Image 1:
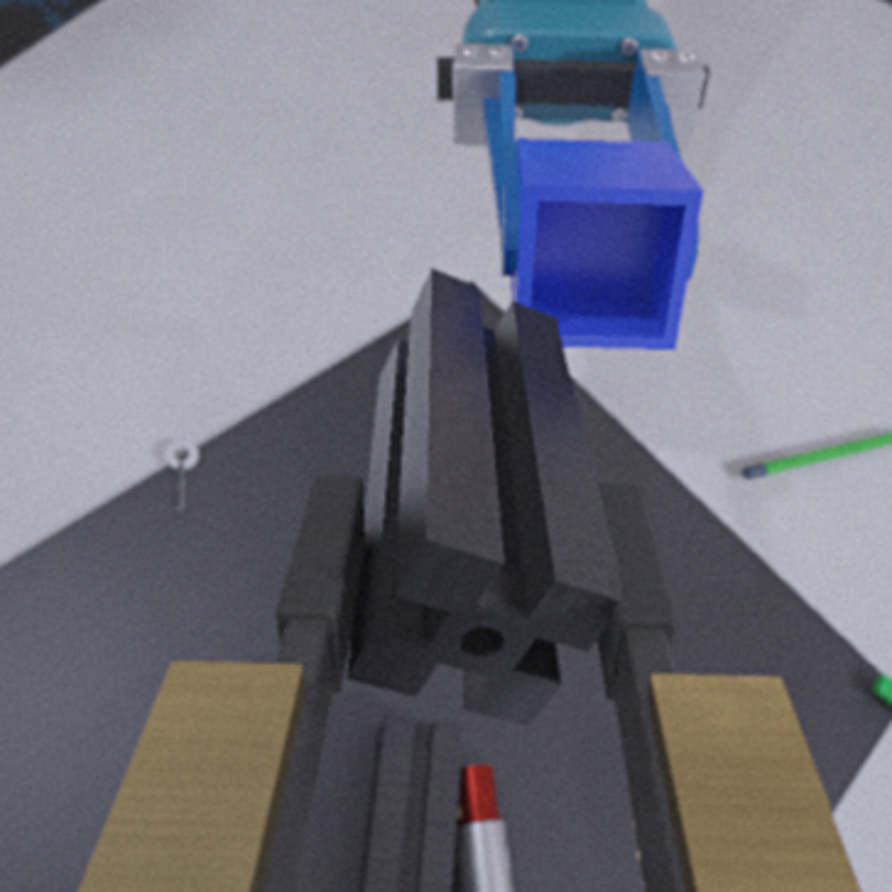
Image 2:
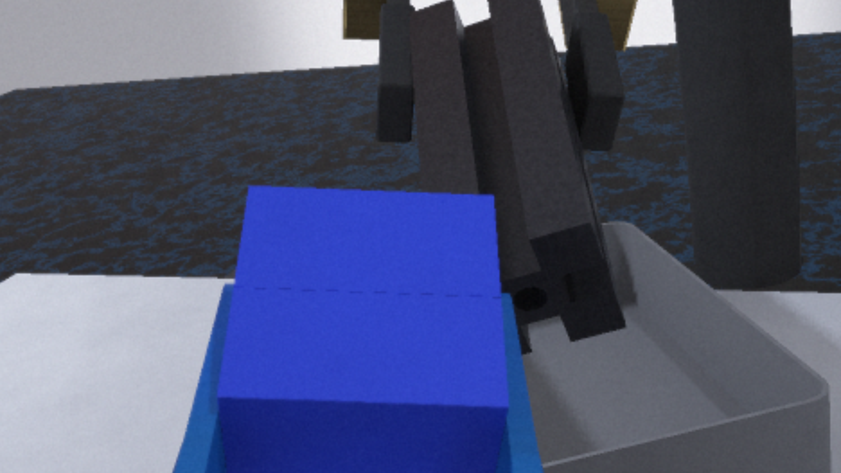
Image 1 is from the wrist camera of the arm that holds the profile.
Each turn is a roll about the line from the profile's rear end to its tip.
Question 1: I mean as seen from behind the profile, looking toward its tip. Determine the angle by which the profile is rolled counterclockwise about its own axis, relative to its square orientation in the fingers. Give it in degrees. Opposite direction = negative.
-23
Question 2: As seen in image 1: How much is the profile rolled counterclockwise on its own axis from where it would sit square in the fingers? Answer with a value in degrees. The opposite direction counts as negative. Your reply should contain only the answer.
-23
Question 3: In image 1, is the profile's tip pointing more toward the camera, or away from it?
Away
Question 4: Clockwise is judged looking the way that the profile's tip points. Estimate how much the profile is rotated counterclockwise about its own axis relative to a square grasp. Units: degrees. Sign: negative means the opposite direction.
-23
